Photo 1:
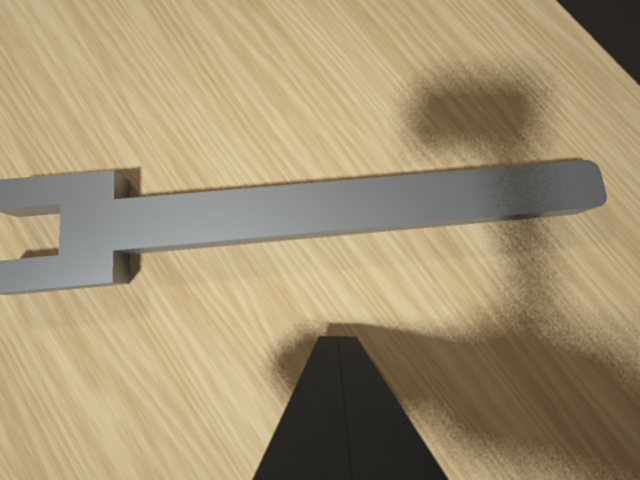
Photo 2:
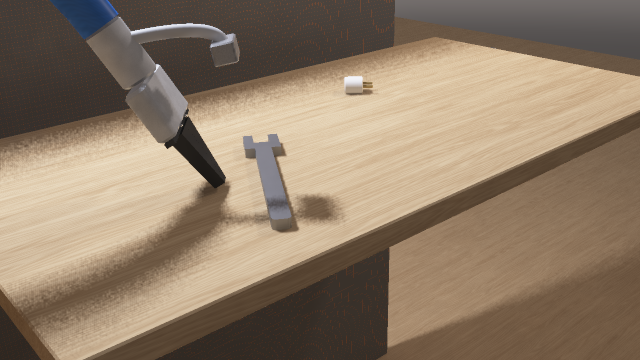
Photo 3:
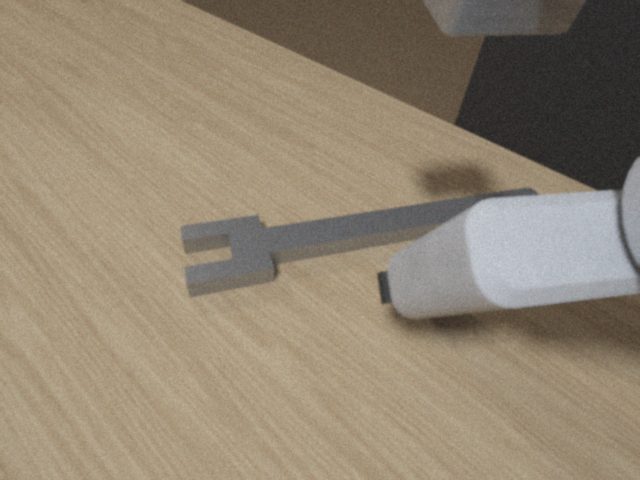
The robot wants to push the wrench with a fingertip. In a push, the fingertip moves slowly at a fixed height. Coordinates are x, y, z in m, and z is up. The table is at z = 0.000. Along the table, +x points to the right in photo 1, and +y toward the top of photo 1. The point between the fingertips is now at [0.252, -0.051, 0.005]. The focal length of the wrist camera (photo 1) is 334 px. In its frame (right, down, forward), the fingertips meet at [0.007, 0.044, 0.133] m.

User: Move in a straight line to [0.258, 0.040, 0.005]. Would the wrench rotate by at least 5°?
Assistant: Yes

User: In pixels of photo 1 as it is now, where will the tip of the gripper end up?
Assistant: [349, 137]

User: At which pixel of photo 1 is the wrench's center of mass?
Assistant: [279, 214]

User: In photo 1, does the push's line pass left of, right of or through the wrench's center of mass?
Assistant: Right of it

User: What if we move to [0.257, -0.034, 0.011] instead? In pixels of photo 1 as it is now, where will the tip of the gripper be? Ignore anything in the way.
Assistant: [351, 306]

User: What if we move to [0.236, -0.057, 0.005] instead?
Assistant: [297, 364]

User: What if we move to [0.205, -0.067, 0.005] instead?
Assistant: [216, 391]

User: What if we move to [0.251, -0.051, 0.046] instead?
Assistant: [345, 370]
